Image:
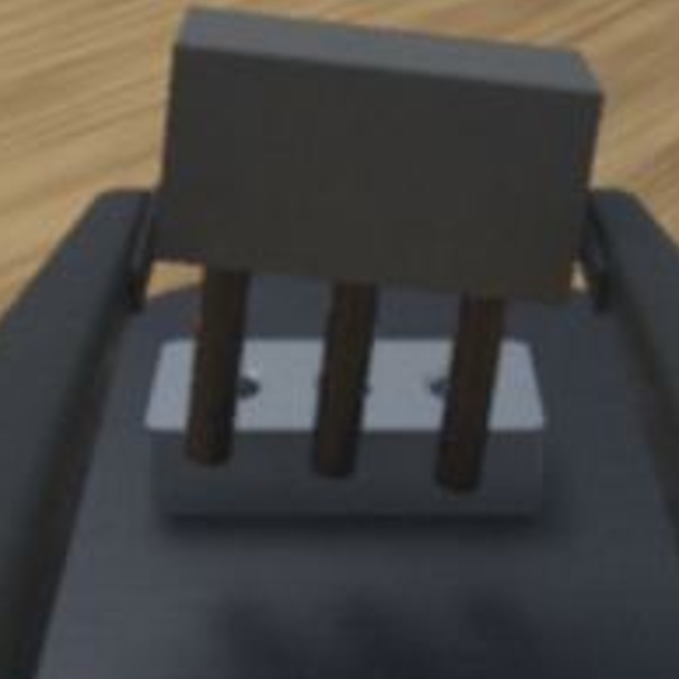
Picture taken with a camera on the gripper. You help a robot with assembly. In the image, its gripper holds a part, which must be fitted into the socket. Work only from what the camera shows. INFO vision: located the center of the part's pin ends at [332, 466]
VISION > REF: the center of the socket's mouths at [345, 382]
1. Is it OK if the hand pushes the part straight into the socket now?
No. Swing the part's tail end 7° left and 3° towards the camera, pivoting on its lower end. Shift the part 0.0013 m right and 0.0177 m away from the camera. Then guide it straight in.
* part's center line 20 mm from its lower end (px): [357, 274]
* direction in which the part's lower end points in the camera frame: [-0.12, 0.96, 0.24]
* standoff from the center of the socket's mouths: 0.0019 m
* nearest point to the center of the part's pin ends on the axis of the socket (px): [345, 367]
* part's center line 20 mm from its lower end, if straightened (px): [331, 278]
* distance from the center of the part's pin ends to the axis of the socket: 0.0178 m
